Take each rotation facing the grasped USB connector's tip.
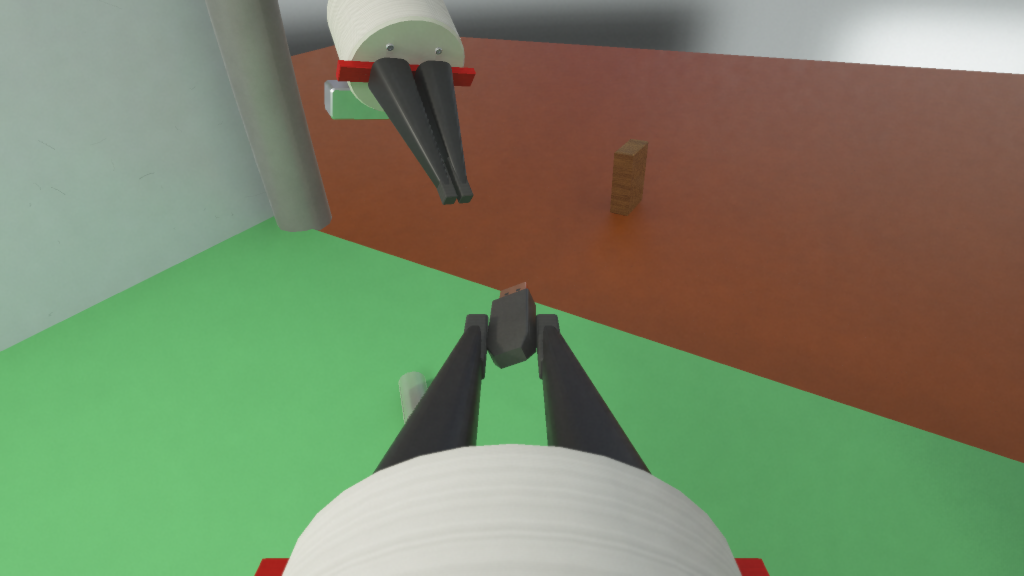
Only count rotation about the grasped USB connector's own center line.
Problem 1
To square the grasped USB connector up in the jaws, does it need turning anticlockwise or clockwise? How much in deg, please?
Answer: Anticlockwise, 23.1°
